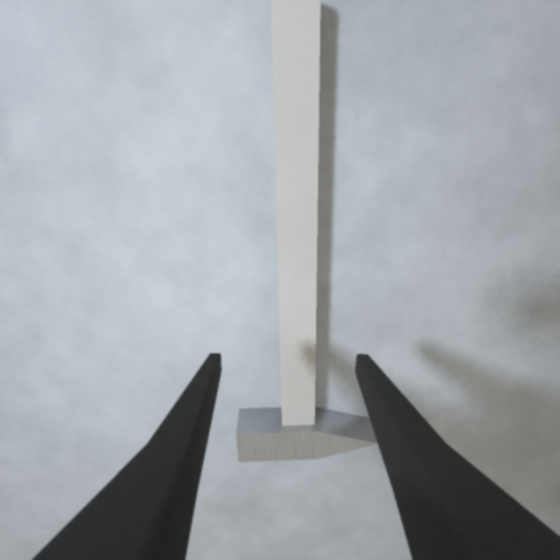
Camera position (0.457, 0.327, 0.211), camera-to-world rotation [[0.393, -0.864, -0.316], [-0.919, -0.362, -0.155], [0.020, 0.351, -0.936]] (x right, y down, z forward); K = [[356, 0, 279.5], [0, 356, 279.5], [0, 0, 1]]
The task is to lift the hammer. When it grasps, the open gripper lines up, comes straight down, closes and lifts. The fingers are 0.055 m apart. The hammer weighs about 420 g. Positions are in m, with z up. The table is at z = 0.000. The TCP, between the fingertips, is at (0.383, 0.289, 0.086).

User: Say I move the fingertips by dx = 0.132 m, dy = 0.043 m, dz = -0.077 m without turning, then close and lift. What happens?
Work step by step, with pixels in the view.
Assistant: Open fingertips: (253, 19) and (369, 22)
Their height above the table: 0.010 m
Way in: clear.
The fingers overlap it by 0.009 m from their tips.
Width at the pads: 0.021 m
Once gripped, the pads press on it head-on.
Weight: about 420 g
Center of mass: (293, 410), 0.227 m horizontally from the middle of where it's gripped
That's more twist than the pads can resist.
Answer: It swings in the fingers, since they grip too far from its center of mass.

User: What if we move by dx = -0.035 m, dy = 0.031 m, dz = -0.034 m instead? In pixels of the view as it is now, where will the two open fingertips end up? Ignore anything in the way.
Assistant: (150, 358) and (257, 358)

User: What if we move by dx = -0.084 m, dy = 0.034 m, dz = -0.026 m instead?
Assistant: (115, 437) and (217, 436)

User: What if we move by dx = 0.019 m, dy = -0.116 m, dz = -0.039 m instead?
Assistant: (443, 363) and (542, 364)

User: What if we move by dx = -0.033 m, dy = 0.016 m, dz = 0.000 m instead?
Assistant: (159, 410) and (287, 410)

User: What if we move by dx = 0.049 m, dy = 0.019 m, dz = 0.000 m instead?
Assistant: (218, 236) and (371, 239)

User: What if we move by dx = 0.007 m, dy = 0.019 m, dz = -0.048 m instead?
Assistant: (204, 287) and (309, 288)
